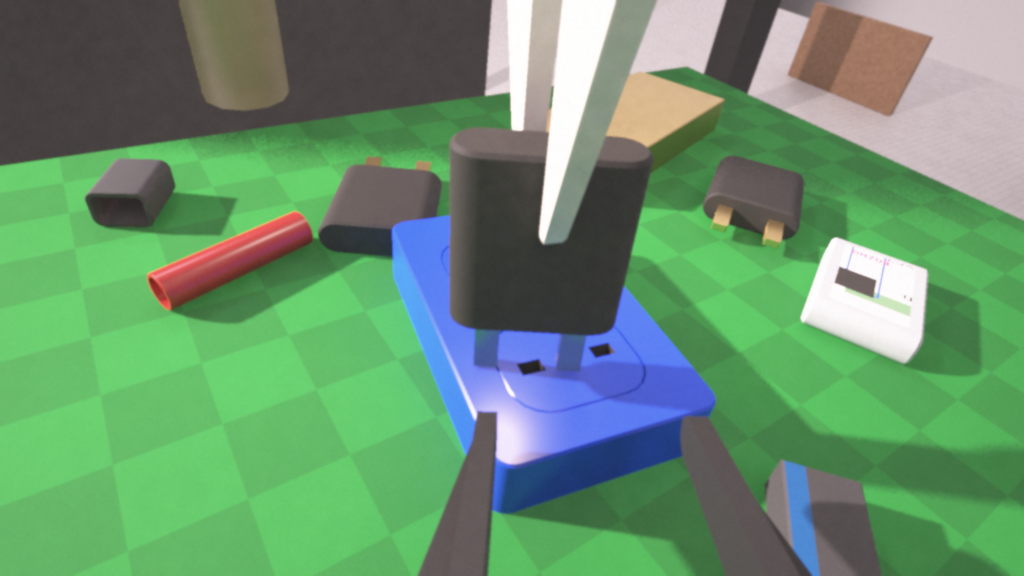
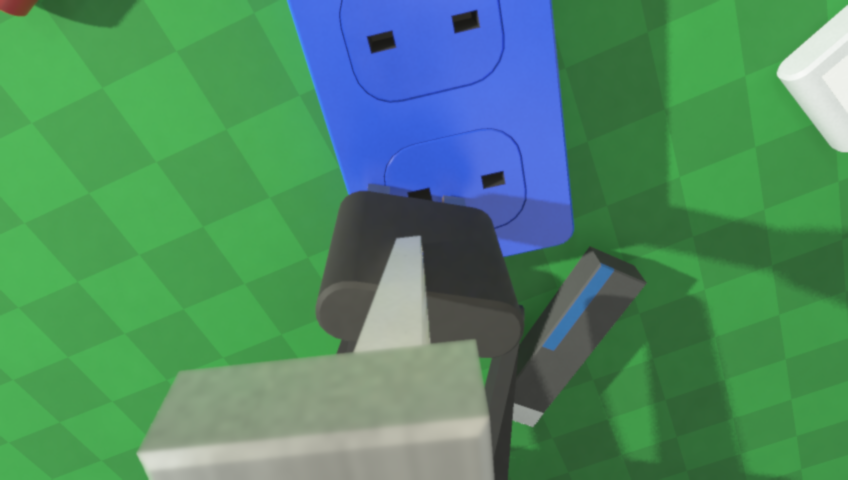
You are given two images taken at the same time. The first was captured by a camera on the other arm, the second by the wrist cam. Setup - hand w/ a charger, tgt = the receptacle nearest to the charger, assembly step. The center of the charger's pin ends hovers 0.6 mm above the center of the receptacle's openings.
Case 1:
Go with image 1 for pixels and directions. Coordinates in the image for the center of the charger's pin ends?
(526, 364)
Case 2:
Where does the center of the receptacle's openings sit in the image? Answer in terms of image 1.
(567, 358)
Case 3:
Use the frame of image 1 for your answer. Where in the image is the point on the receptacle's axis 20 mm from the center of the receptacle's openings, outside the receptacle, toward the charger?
(580, 303)
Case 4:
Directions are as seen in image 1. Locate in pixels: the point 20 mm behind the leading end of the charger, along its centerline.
(533, 307)
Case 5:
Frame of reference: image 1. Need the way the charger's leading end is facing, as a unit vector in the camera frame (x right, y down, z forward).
[-0.07, 0.79, 0.61]
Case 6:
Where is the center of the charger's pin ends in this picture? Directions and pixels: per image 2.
(415, 196)
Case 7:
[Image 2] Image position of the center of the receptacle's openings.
(456, 188)
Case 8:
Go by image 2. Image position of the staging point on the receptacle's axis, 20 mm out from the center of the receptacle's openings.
(464, 219)
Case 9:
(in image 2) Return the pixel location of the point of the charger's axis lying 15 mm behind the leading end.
(416, 218)
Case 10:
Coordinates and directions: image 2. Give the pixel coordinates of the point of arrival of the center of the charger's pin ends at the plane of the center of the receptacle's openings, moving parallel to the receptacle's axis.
(415, 195)
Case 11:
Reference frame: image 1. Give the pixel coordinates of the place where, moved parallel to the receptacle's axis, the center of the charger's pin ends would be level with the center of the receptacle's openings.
(526, 366)
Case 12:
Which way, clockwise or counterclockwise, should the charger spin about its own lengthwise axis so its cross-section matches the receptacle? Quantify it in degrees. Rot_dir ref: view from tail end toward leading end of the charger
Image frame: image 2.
Counterclockwise, 23°
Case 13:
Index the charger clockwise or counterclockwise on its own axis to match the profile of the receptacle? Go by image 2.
Counterclockwise
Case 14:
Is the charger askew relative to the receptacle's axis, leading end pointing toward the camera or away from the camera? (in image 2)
Away
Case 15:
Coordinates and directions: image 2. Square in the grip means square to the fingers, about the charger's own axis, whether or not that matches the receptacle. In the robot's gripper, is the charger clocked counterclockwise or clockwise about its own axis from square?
Clockwise
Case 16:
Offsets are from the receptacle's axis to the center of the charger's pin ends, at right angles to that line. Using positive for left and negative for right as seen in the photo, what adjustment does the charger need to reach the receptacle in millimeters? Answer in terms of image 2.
-12.2 mm
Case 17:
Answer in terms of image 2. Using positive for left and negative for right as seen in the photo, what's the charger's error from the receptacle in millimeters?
+12.2 mm
